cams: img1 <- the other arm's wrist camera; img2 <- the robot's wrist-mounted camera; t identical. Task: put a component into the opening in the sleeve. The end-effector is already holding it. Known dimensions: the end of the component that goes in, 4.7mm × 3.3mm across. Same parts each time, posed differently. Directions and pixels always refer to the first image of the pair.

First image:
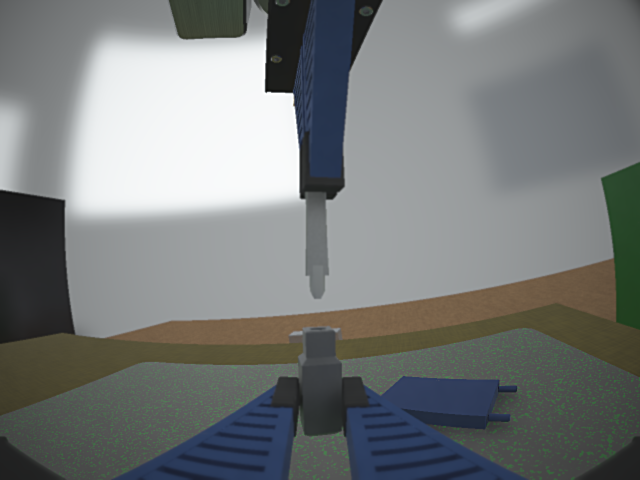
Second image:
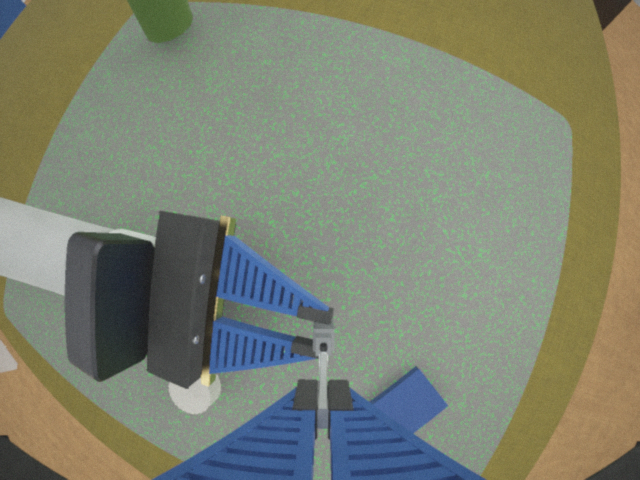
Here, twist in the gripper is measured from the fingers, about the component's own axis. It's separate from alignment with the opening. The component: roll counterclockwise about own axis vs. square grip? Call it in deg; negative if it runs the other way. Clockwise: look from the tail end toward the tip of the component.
0
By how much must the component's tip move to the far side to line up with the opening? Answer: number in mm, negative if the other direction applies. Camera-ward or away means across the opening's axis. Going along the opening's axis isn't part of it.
0.0
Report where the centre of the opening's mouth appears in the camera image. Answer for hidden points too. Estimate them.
(318, 328)
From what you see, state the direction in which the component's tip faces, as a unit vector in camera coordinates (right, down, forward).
[0.02, 0.99, -0.11]

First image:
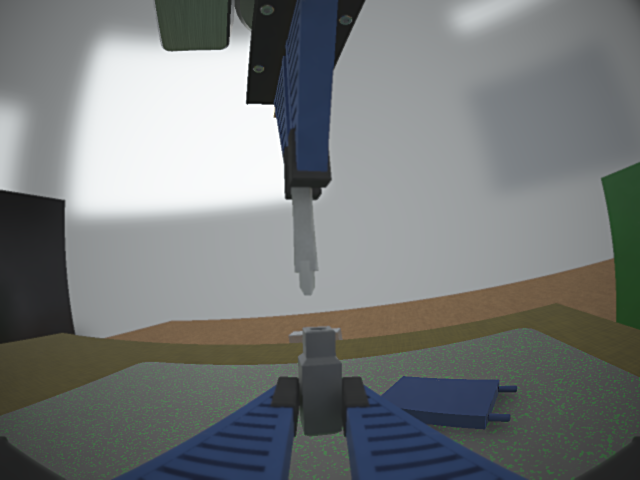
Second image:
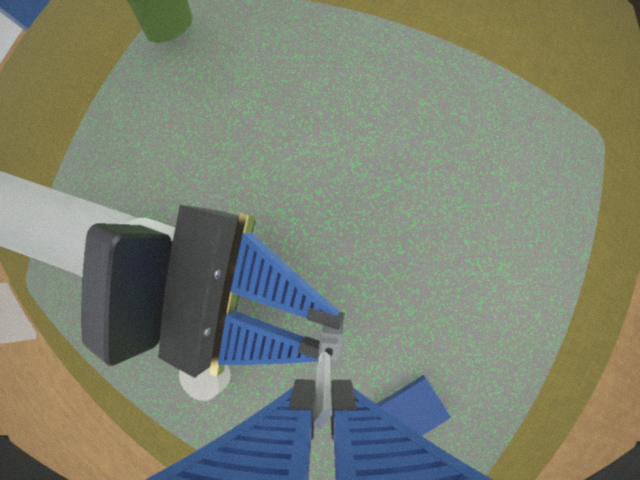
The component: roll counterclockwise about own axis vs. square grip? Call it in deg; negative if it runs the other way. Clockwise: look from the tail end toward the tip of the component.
-28
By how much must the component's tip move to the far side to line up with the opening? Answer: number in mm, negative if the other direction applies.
2.1
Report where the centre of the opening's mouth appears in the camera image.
(318, 328)
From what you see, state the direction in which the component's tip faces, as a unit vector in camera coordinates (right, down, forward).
[0.07, 0.98, -0.19]

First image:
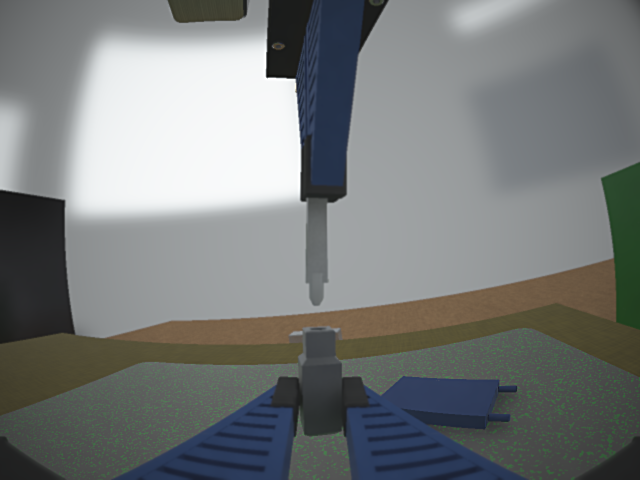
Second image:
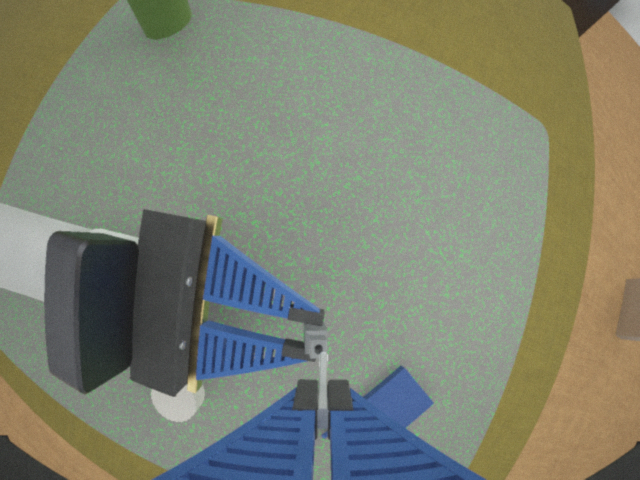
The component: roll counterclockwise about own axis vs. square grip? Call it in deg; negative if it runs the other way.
0
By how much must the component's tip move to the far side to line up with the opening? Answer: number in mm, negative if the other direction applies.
-1.4
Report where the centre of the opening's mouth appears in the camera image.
(318, 328)
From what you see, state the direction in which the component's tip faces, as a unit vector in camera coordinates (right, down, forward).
[0.00, 1.00, 0.00]

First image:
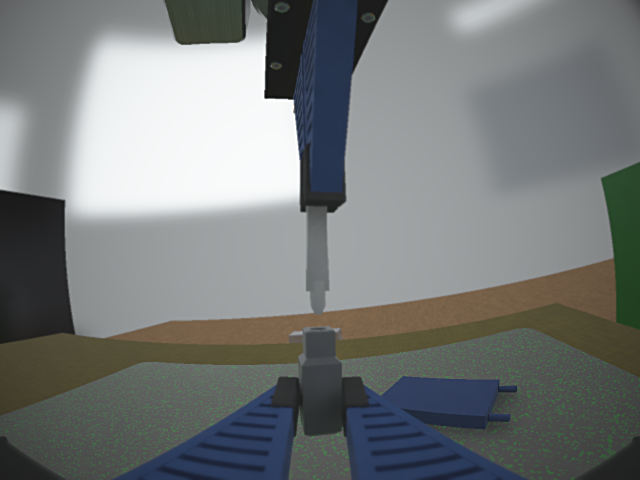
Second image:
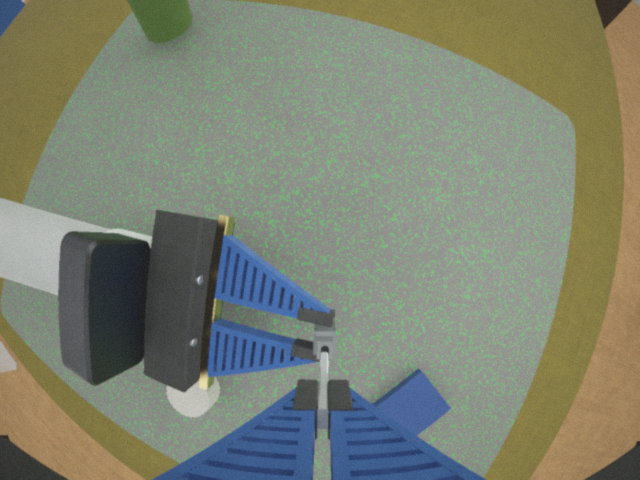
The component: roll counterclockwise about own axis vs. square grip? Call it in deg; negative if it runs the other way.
0
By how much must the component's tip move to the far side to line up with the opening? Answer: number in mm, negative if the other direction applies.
0.1
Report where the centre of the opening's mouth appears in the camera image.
(318, 328)
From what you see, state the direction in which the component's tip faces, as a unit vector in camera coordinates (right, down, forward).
[0.02, 0.99, -0.10]

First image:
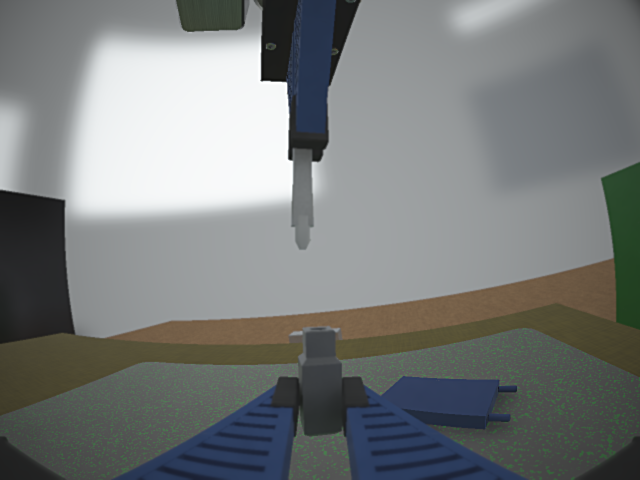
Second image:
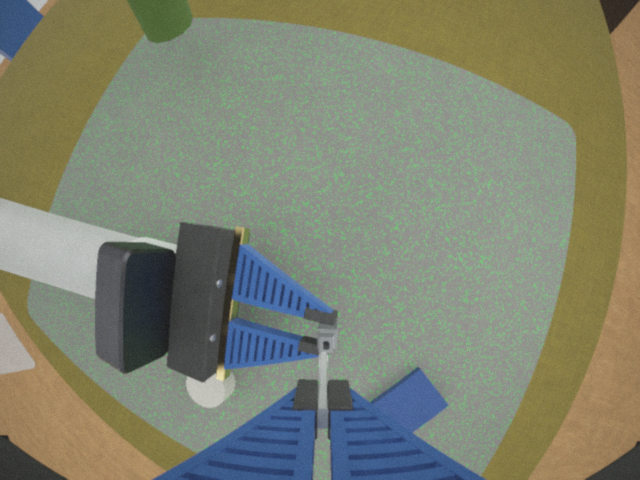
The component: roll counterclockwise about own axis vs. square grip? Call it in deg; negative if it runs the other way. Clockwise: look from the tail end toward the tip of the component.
0
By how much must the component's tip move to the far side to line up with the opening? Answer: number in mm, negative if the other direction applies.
0.4
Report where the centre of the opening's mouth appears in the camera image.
(318, 328)
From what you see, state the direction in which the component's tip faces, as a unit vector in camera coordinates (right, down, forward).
[0.02, 0.98, -0.17]

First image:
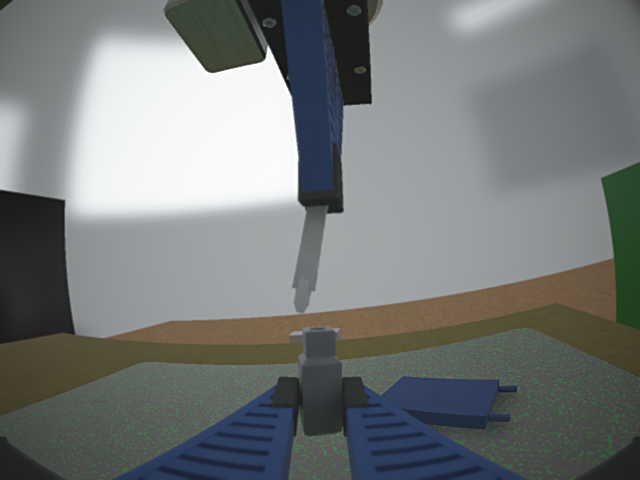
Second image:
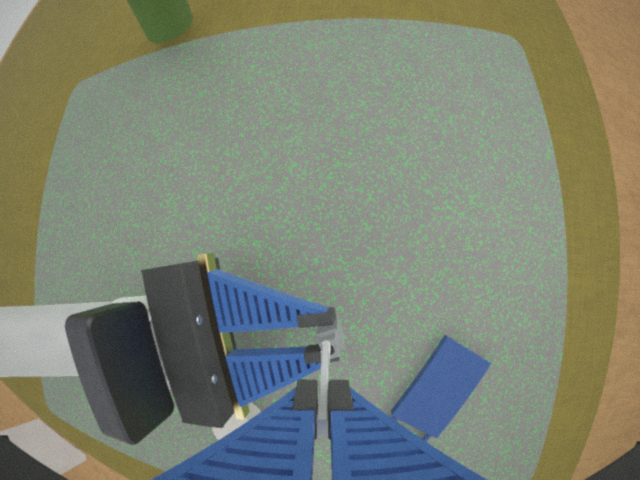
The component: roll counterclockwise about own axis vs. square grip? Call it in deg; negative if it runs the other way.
0
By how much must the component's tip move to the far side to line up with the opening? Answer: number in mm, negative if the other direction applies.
0.2
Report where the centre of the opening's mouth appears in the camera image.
(318, 328)
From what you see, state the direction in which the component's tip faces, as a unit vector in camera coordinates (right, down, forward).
[-0.16, 0.98, -0.10]
